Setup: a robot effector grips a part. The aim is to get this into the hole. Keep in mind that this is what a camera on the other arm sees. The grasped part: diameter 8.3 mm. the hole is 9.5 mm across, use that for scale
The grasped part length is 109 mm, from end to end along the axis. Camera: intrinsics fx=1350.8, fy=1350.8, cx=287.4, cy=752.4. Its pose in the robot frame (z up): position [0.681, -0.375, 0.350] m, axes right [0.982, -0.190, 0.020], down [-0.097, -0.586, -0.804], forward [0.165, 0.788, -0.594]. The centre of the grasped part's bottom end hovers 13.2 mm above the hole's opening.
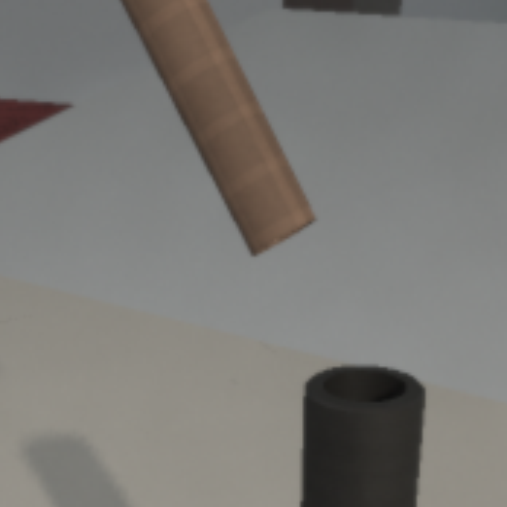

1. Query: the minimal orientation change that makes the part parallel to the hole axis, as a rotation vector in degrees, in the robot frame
[23, 26, 0]

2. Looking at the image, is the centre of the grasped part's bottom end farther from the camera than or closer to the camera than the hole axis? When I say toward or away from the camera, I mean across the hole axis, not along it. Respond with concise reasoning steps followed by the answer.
Tip at (284, 237), hole at (365, 386)
Gap along the axis ≈ 13.2 mm
Pushed straight in, it lands at (282, 352)
Its miss has a component of 31.2 px farther from the camera
Scale that way ≈ 3.14 px/mm
Offset = 31.2 / 3.14 = 9.9 mm
Answer: farther

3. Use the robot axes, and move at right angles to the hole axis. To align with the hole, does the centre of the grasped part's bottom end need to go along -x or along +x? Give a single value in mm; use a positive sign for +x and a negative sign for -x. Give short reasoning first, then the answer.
Move right ≈ 9.7 mm, along [0.97, -0.22, 0.00]
Move farther from the camera ≈ -9.9 mm, along [0.22, 0.97, 0.00]
x: 9.7 × 0.97 + -9.9 × 0.22 = 7.2 mm
Answer: 7.2

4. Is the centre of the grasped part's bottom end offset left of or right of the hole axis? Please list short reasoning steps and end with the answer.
Tip at (284, 237), hole at (365, 386)
Gap along the axis ≈ 13.2 mm
Pushed straight in, it lands at (282, 352)
Its miss has a component of 83.9 px left
Scale that way ≈ 8.62 px/mm
Offset = 83.9 / 8.62 = 9.7 mm
Answer: left

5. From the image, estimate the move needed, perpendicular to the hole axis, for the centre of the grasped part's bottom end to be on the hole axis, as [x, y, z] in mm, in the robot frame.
[7.3, -11.9, 0.0]

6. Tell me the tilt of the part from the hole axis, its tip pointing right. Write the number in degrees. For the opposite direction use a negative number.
30

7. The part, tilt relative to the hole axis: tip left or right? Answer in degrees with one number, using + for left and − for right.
-30

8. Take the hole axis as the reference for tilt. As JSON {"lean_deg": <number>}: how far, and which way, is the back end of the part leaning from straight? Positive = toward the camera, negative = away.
{"lean_deg": -19}

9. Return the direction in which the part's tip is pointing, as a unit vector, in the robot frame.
[0.43, -0.38, -0.82]

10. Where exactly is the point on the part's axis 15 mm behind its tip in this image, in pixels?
(219, 110)

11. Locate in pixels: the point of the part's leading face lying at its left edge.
(252, 256)

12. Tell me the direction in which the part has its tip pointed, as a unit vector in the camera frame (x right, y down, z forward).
[0.48, 0.84, 0.26]

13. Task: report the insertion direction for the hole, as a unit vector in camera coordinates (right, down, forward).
[-0.02, 0.80, 0.59]

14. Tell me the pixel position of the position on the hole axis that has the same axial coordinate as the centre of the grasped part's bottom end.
(371, 267)

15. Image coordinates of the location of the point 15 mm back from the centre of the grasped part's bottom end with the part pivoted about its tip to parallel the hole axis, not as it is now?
(286, 92)

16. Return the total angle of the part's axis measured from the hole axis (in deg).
35
